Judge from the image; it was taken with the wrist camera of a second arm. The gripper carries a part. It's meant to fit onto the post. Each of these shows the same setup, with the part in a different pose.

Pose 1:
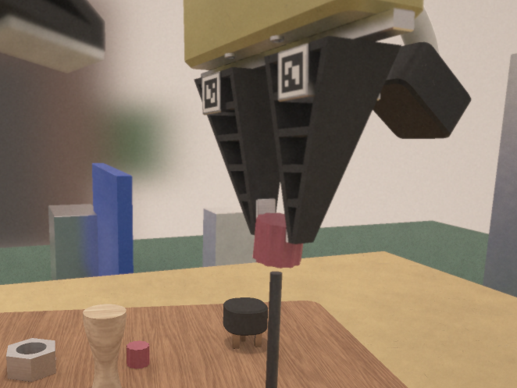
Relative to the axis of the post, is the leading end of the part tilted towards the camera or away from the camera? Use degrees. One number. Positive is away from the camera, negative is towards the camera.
6
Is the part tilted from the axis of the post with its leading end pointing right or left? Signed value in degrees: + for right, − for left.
-4
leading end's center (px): (276, 259)
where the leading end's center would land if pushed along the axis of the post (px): (276, 272)

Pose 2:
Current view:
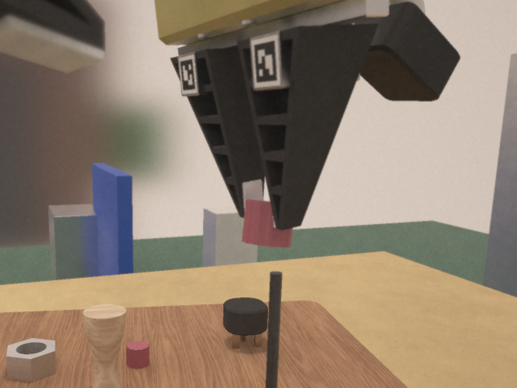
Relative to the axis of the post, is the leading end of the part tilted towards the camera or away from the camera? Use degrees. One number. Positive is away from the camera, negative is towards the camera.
-7
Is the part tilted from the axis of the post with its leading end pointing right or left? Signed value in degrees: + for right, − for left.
-4
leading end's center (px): (266, 243)
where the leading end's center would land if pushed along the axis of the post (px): (265, 274)

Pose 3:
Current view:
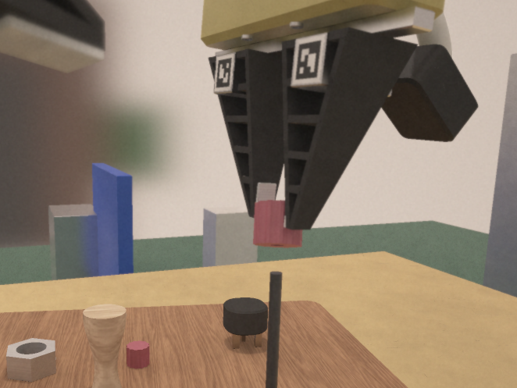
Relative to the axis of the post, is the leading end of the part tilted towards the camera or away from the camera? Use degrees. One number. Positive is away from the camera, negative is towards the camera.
-18
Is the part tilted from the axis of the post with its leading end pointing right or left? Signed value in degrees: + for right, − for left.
0
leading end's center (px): (277, 245)
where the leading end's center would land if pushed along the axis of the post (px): (276, 272)
